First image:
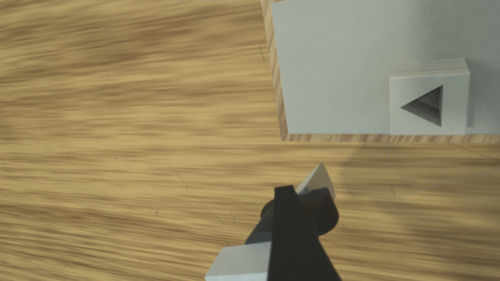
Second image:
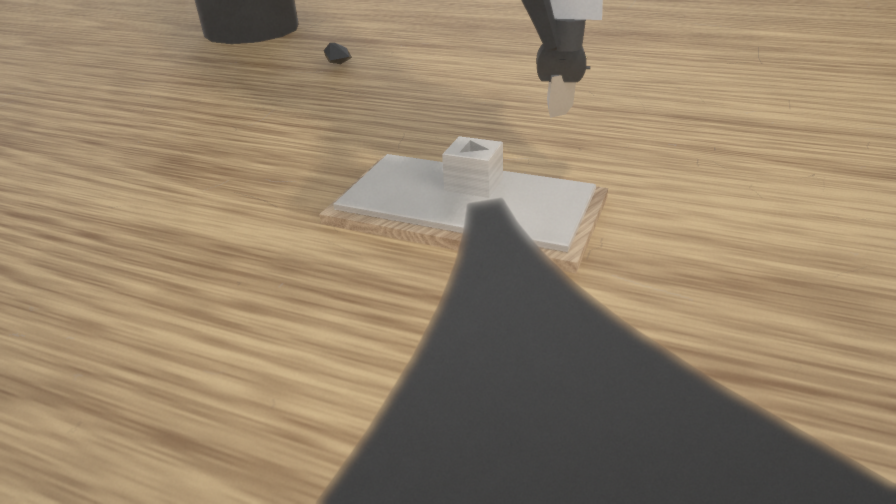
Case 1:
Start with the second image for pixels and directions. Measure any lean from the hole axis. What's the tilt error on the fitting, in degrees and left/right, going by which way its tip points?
3° left

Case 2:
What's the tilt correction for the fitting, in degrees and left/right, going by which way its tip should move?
3° right

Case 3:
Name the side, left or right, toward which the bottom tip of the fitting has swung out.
left

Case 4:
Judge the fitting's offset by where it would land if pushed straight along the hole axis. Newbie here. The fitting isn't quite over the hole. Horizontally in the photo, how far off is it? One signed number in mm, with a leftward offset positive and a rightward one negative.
-33 mm

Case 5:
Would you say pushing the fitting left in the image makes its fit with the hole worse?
No

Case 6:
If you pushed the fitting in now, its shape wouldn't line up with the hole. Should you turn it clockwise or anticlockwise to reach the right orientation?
Turn it clockwise.

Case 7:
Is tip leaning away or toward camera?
away

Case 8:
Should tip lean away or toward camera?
toward

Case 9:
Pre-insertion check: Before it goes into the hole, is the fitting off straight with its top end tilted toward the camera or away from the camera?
Its top end is tilted 2° toward the camera.

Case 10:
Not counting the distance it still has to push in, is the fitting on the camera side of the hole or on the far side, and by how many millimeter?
On the far side, 8 mm.

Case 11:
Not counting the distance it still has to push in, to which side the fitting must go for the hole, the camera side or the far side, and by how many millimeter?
To the camera side, 8 mm.
